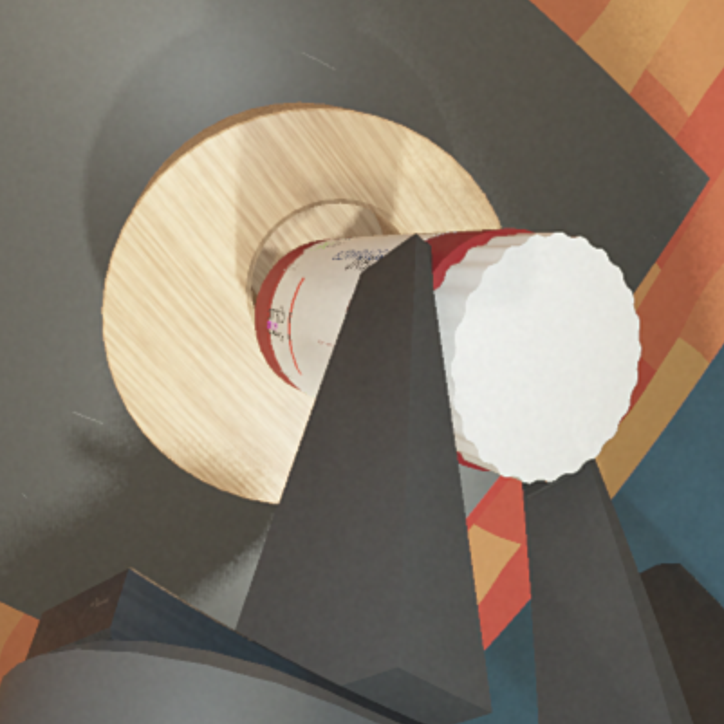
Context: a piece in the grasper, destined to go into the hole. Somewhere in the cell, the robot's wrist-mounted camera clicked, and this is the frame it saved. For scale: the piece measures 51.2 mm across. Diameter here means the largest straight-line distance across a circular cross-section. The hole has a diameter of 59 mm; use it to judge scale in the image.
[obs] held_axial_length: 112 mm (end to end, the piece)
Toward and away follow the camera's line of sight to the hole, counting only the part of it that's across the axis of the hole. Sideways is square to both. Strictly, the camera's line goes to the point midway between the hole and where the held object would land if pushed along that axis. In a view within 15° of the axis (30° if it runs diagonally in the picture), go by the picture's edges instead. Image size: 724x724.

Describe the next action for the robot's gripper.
Swing the piece's rear end 18.5° left and 6.0° away from the camera, pivoting on its leading end. Shift the piece 7.8 mm right. Then push it straight in.
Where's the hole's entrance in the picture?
(336, 288)
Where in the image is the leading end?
(326, 317)
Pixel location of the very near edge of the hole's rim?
(296, 216)
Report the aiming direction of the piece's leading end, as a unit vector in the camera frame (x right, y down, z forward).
[-0.50, -0.02, 0.87]
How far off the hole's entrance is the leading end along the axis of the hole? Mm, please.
13.3 mm
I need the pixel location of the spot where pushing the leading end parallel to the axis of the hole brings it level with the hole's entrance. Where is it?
(320, 304)
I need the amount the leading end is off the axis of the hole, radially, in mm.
8.0
